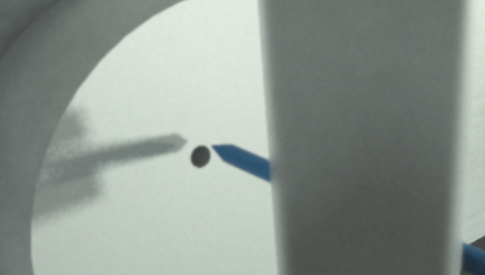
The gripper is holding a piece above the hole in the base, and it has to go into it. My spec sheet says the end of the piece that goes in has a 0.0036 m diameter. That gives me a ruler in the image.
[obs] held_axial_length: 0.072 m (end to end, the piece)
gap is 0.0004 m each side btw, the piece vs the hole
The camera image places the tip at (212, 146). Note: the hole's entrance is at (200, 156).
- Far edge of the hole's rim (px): (209, 160)
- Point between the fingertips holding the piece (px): (390, 214)
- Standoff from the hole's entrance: 0.0052 m
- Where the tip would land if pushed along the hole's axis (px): (197, 139)

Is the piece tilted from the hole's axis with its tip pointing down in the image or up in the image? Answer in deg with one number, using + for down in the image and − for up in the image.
0

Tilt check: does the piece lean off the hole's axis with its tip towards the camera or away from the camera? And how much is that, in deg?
Away, 1°

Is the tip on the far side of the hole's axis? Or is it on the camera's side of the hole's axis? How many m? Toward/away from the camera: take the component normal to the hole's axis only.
Camera's side, 0.0023 m

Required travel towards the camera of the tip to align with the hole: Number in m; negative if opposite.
-0.0023

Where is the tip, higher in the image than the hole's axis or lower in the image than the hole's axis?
Higher

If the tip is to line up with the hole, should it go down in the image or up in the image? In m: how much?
Down, 0.0027 m
